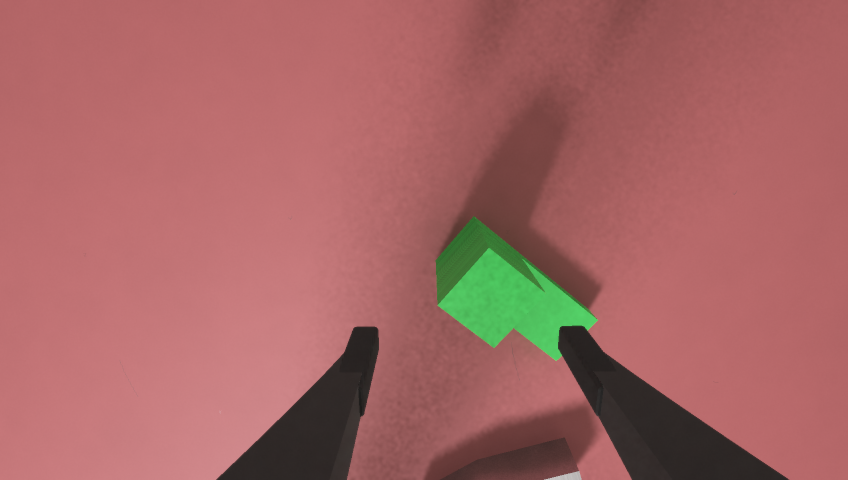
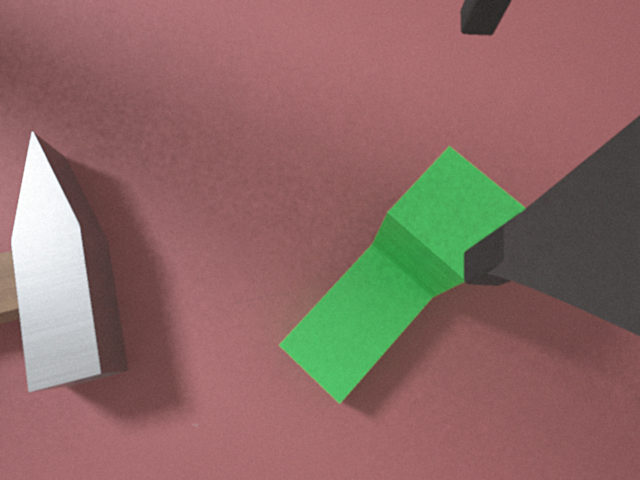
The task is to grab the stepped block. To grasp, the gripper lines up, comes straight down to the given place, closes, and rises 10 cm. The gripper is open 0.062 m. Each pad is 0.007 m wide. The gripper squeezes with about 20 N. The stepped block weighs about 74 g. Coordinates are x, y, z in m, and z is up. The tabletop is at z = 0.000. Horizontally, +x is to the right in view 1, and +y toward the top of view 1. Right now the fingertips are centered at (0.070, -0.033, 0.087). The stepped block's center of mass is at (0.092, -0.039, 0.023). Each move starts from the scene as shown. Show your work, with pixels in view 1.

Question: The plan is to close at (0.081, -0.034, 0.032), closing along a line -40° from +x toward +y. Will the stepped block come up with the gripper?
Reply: Open fingertips: (431, 243) and (527, 322)
Their height above the table: 0.032 m
Way in: clear.
The fingers overlap it by 0.026 m from their tips.
Width at the pads: 0.030 m
Once gripped, the pads press on it head-on.
Weight: about 74 g
Center of mass: (499, 284), 0.013 m horizontally from the middle of where it's gripped
The pads can hold that.
Answer: Yes

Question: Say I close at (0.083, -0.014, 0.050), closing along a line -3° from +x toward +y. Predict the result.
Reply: Open fingertips: (417, 250) and (565, 257)
Their height above the table: 0.050 m
Way in: clear.
The fingers overlap it by 0.009 m from their tips.
They meet a corner or a slope.
That's too steep for friction to hold.
Answer: It slips out as the fingers close.
